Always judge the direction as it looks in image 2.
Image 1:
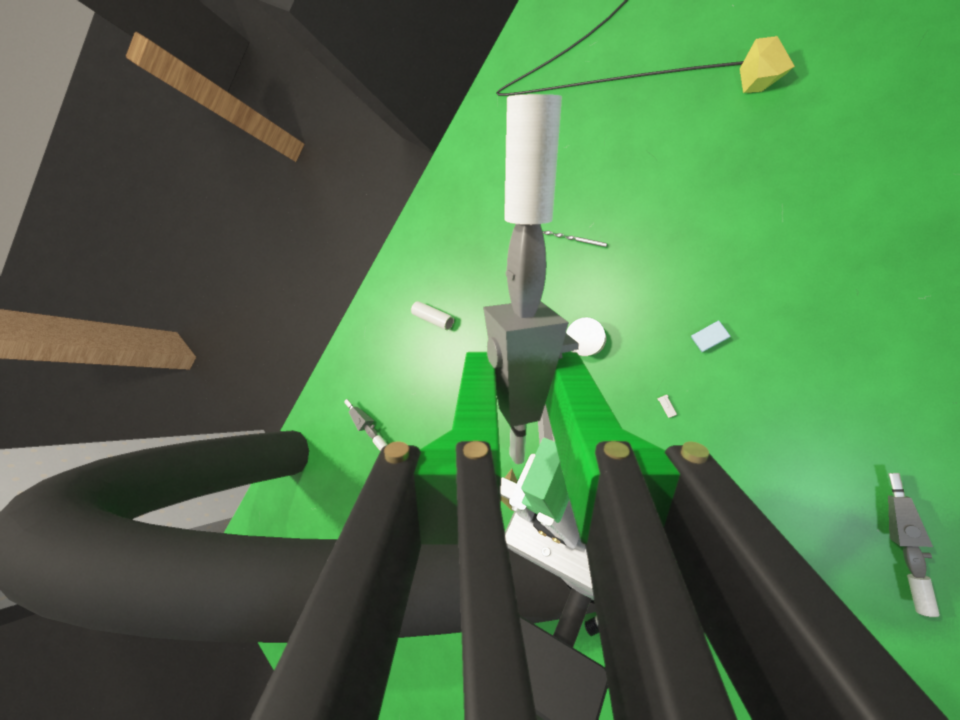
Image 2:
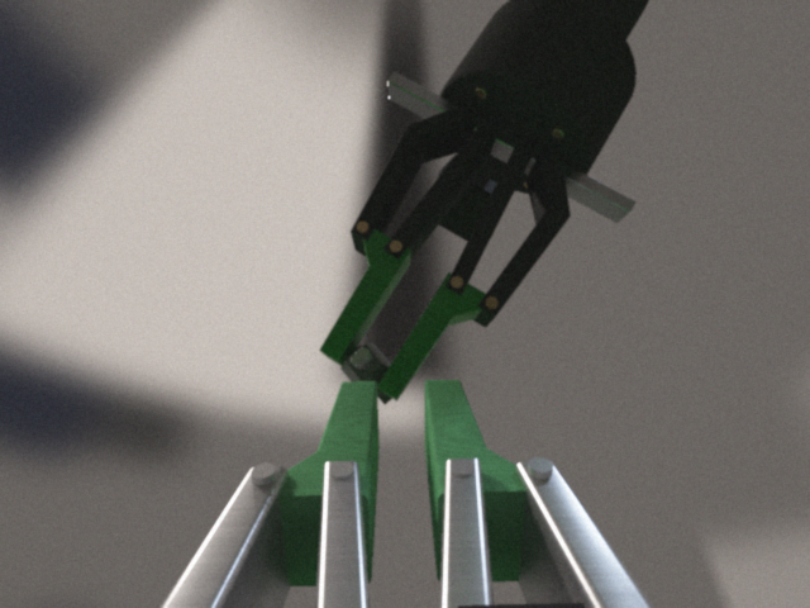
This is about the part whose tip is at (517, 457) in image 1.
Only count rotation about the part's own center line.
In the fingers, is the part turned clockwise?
yes
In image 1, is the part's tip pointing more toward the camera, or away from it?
away
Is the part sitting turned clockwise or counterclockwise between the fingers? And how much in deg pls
18 degrees clockwise
